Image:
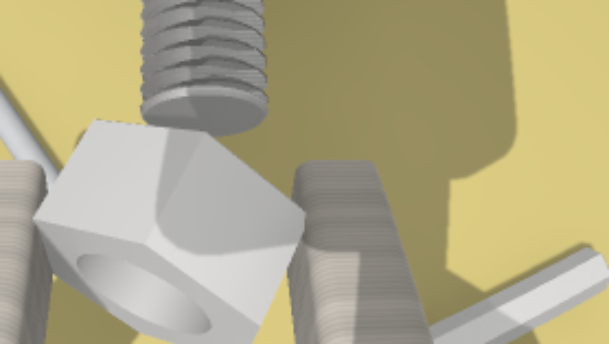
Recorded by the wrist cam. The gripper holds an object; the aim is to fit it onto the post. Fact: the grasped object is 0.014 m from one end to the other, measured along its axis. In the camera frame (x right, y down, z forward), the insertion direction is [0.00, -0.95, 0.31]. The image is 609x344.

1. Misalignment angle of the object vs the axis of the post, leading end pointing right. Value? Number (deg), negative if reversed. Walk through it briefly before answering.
Leading end at (196, 194)
10 mm back along its center line: (157, 268)
If it were straight, that would be at (196, 281)
The difference has a component of 38.8 px left
At about 9.05 px/mm, that's 38.8 / 9.05 = 4.3 mm
Its back end leans asin(4.3 / 10) = 25° that way, so its leading end points right
Answer: 25
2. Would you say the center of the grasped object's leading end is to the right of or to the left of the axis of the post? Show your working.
Leading end at (196, 194), post at (204, 117)
Gap along the axis ≈ 10.2 mm
Pushed straight on, it lands at (195, 111)
Its miss has a component of 9.2 px left
Scale that way ≈ 8.38 px/mm
Offset = 9.2 / 8.38 = 1.1 mm
Answer: left
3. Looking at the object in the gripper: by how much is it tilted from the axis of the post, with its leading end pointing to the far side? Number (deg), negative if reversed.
12
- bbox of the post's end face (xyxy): [145, 95, 264, 137]
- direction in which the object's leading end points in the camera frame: [0.44, -0.79, 0.44]
